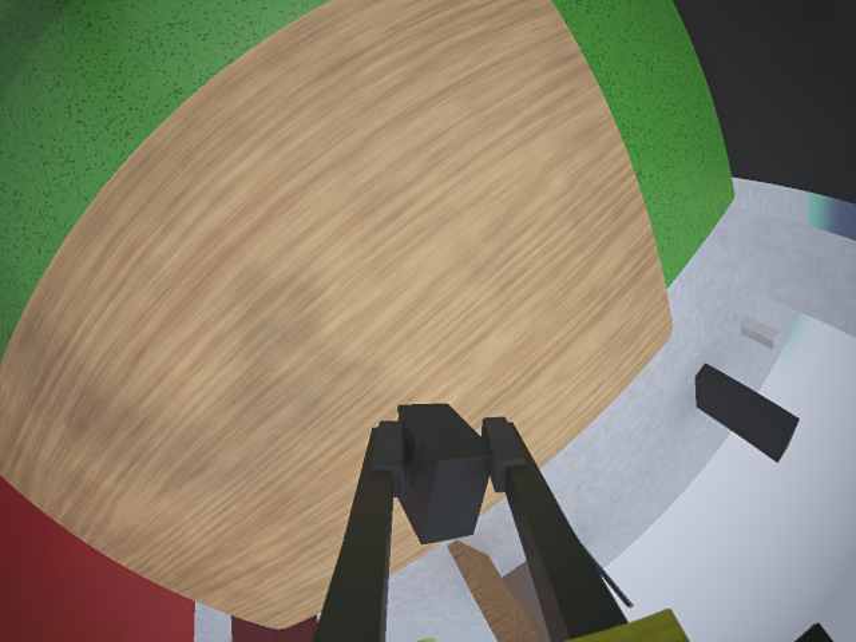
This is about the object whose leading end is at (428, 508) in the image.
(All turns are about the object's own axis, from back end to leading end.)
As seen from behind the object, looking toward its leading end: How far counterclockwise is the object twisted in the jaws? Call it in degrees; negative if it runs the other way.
19
